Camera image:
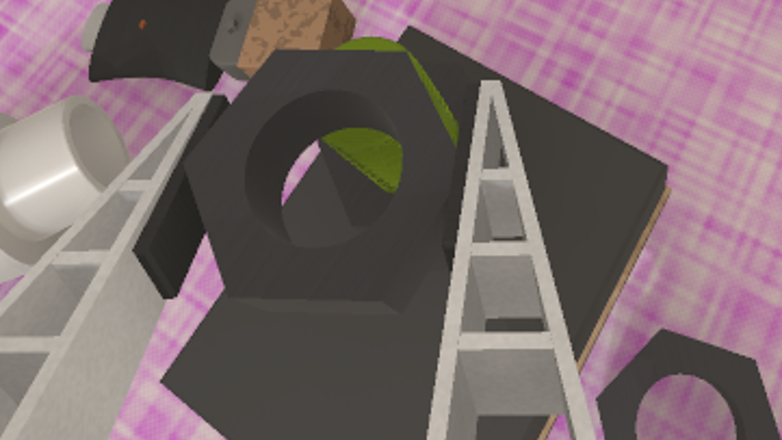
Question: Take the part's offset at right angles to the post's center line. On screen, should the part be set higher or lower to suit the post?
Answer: higher

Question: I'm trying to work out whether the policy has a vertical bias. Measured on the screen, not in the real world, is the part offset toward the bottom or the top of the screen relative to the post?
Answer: Bottom

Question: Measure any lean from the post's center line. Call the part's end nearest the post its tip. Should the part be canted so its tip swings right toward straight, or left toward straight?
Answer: Right

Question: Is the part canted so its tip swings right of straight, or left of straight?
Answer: Left

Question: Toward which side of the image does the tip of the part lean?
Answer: Left
